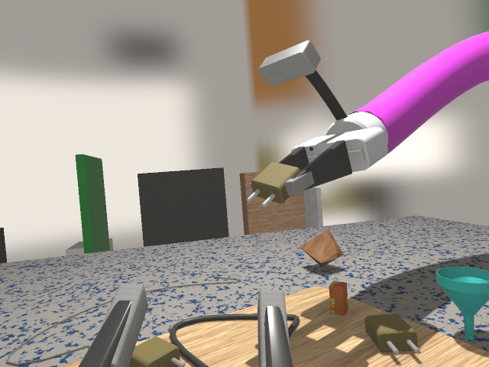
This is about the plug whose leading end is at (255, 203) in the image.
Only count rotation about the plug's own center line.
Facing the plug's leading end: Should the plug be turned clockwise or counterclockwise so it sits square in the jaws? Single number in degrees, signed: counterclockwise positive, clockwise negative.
17
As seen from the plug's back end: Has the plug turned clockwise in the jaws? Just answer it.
no
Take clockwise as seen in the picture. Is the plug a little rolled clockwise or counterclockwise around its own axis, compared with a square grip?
clockwise
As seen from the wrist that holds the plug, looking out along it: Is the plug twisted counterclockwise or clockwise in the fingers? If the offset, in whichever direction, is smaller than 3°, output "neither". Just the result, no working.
counterclockwise
